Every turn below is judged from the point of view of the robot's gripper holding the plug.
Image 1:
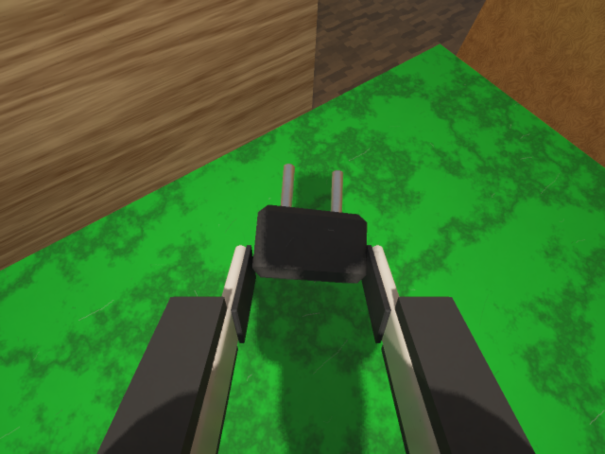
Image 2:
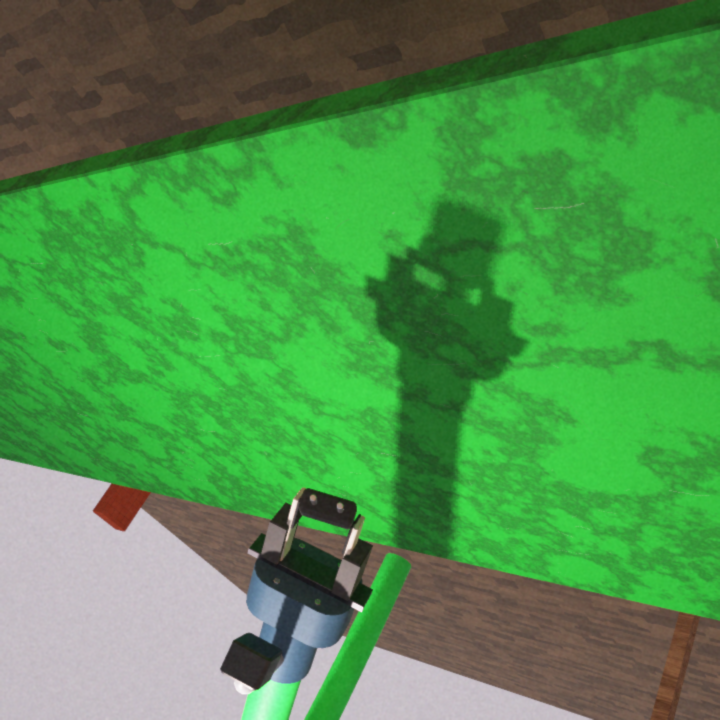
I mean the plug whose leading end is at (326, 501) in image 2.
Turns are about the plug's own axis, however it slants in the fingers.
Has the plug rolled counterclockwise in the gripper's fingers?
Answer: No

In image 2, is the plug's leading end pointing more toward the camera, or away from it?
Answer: Toward

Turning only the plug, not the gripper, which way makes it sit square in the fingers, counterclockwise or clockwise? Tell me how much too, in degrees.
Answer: 9 degrees counterclockwise
